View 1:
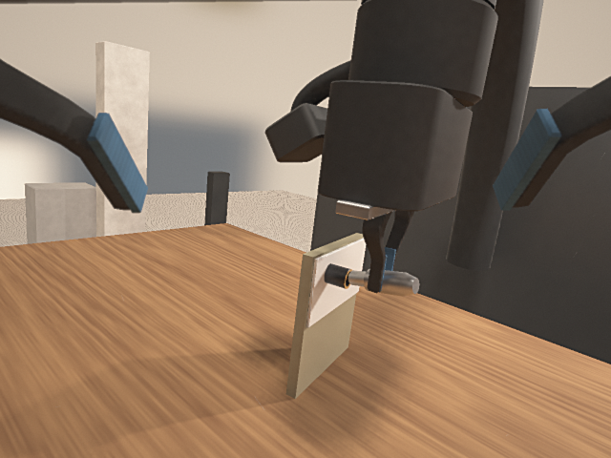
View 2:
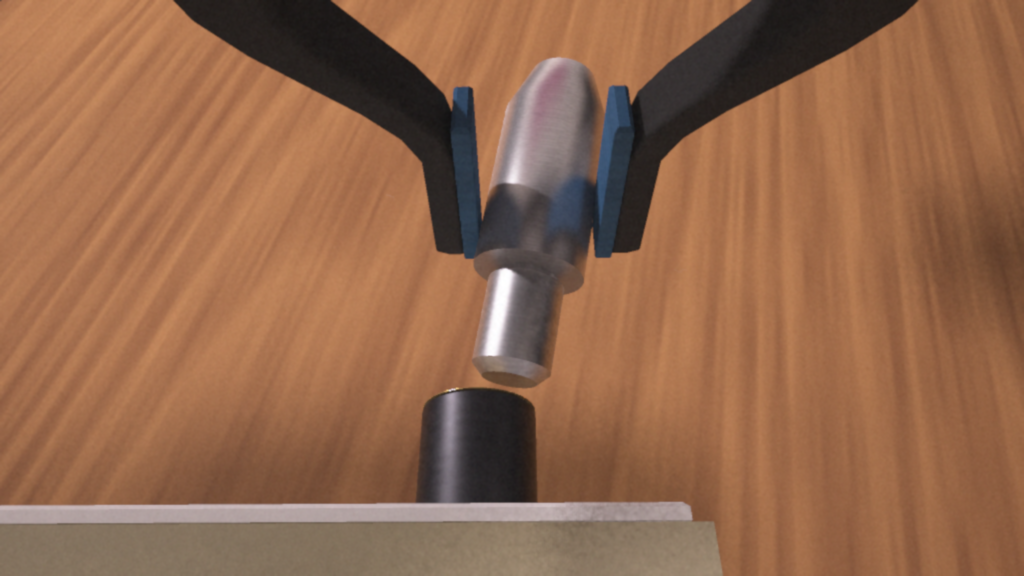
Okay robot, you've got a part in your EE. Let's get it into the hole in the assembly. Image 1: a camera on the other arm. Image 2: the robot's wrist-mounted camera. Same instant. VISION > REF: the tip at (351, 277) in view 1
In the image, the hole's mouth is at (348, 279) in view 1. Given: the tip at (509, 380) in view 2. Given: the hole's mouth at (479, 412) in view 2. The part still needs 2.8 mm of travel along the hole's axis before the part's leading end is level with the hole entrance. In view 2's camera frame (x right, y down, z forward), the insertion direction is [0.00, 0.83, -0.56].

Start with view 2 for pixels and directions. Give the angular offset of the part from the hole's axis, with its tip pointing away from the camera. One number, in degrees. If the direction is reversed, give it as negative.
12

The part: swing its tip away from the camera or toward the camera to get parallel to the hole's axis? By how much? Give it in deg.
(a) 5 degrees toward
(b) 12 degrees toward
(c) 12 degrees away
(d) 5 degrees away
b

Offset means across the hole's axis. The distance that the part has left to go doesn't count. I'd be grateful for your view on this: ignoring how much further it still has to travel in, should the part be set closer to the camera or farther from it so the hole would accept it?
farther

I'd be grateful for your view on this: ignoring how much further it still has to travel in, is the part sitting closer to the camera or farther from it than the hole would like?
closer

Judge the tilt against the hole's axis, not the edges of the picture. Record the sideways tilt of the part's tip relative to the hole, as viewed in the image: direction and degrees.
Left, 10°

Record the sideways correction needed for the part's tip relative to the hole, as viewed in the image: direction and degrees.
Right, 10°
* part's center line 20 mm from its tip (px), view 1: (378, 281)
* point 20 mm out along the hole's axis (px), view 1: (377, 287)
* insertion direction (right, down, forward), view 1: [-0.86, -0.21, 0.46]
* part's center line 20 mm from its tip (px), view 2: (535, 232)
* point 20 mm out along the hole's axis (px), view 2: (482, 276)
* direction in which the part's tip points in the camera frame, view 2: [-0.17, 0.91, -0.37]
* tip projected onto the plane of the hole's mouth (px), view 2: (509, 401)
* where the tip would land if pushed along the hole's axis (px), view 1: (347, 276)

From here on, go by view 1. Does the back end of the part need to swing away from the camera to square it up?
Yes
